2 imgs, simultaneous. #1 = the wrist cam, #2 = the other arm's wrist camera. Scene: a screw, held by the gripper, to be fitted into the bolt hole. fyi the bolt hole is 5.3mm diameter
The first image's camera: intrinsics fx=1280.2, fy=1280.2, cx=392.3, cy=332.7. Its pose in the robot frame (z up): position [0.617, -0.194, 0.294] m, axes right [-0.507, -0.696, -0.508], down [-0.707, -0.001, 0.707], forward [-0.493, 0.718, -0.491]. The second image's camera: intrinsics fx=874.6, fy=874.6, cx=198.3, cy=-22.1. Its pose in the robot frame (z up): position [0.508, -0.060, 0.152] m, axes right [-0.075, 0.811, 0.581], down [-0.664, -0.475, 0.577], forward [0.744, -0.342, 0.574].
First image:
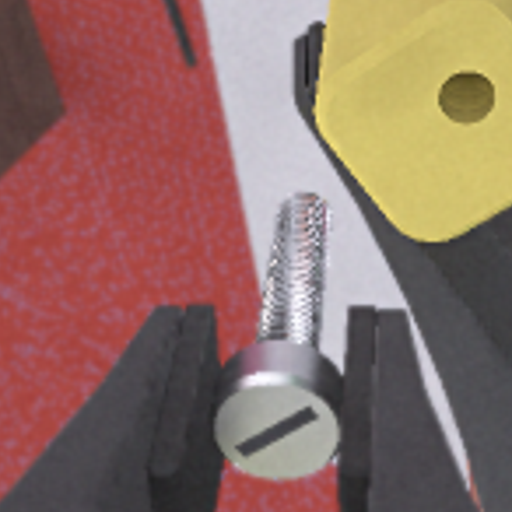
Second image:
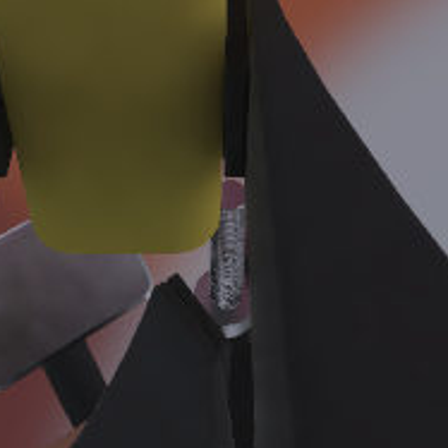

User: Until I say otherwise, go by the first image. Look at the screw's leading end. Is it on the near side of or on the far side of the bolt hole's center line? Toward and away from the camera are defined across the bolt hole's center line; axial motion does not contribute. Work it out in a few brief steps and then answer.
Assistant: Leading end at x=304, y=214, bolt hole at x=467, y=98
Gap along the axis ≈ 11.2 mm
Pushed straight in, it lands at x=312, y=155
Its miss has a component of 61.4 px to the far side
Scale that way ≈ 9.75 px/mm
Offset = 61.4 / 9.75 = 6.3 mm
So: Far side
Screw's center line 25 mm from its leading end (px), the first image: x=282, y=389
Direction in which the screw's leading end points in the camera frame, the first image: [0.01, -0.58, 0.82]
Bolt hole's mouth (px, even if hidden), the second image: x=102, y=163
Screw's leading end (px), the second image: x=229, y=194
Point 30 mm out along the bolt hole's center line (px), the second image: x=118, y=292
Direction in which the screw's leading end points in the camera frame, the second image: [0.00, -0.75, -0.67]
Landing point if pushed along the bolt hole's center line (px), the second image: x=231, y=140
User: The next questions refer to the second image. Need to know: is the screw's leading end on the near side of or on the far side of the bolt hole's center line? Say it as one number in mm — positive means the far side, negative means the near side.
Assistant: 2.5
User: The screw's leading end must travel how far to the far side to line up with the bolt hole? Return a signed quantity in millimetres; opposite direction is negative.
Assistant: -2.5
